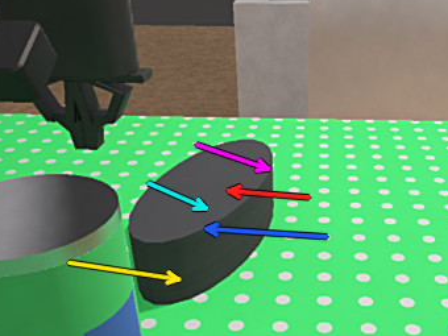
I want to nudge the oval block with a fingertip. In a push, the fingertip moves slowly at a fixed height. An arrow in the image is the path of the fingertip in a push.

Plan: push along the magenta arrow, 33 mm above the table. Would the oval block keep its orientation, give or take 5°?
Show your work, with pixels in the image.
The push goes from [197, 144] to [268, 168].
In the image, it goes mostly right.
The center of mass is at [211, 210]. Projected to the push's height, it's at [210, 196].
The push's line passes above the center of mass.
Pushing right, above the center of mass, turns it clockwise.
Answer: No.
